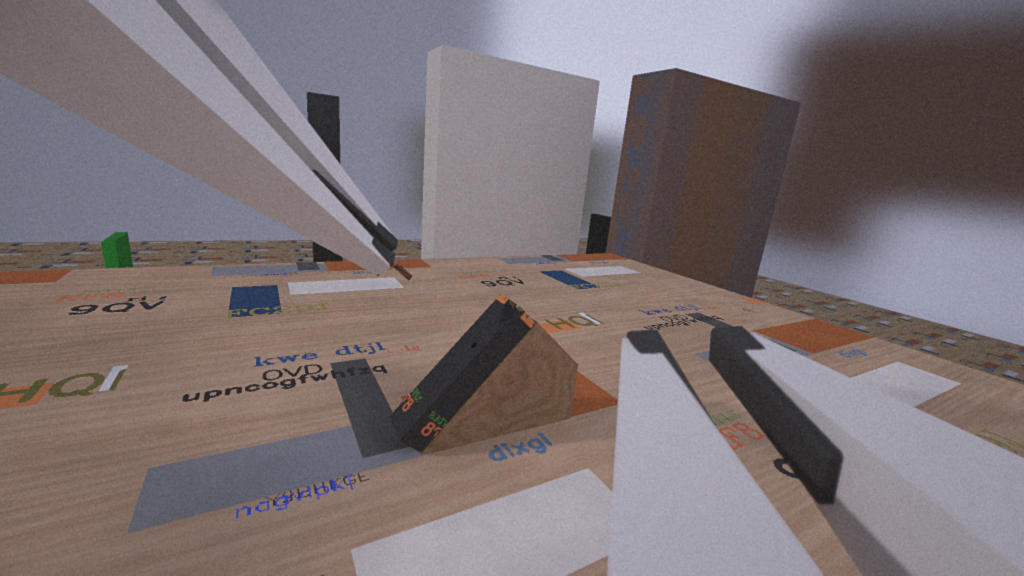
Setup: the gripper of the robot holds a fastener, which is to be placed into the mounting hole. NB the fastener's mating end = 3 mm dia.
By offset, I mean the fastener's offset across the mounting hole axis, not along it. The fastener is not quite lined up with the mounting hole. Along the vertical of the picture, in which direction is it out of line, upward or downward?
Upward
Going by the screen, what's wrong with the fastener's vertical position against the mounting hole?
It's high
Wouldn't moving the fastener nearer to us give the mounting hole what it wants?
Yes
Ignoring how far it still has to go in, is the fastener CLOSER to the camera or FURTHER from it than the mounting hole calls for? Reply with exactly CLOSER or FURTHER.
FURTHER
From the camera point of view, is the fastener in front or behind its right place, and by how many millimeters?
Behind, 8.8 mm
